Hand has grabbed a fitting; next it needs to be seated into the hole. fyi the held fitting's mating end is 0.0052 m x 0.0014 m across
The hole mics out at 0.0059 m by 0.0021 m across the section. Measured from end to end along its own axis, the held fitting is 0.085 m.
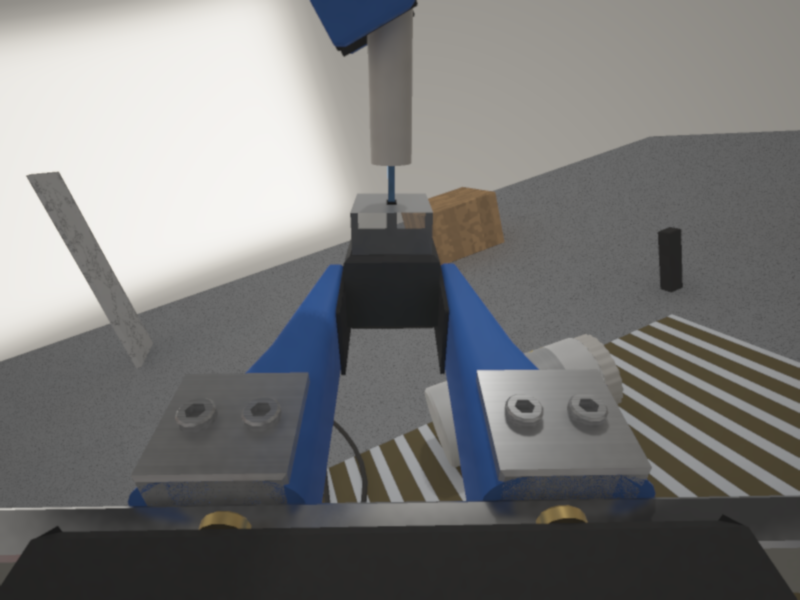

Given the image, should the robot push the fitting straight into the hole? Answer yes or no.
Yes. It's lined up and straight, so push it straight in.
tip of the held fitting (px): (391,199)
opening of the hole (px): (391,202)
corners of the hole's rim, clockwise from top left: (386,199), (396,199), (396,205), (386,205)
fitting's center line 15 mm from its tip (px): (390,120)
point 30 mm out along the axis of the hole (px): (390,33)
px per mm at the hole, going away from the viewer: 1.0
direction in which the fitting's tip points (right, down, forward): [0.00, 0.92, 0.40]

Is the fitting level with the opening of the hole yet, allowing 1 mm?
yes
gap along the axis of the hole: 0.0006 m
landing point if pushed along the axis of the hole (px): (391,202)
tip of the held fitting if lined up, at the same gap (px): (391,199)
